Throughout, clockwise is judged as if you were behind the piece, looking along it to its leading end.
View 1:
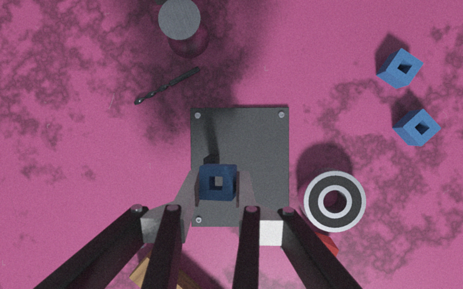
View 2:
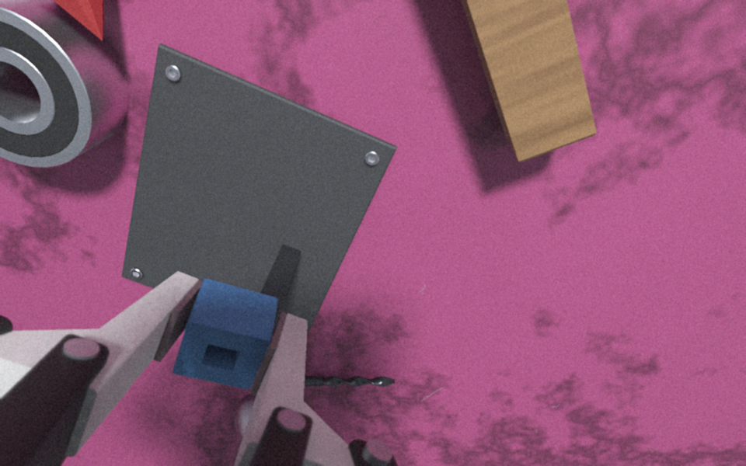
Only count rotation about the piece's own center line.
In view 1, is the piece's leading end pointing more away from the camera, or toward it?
away
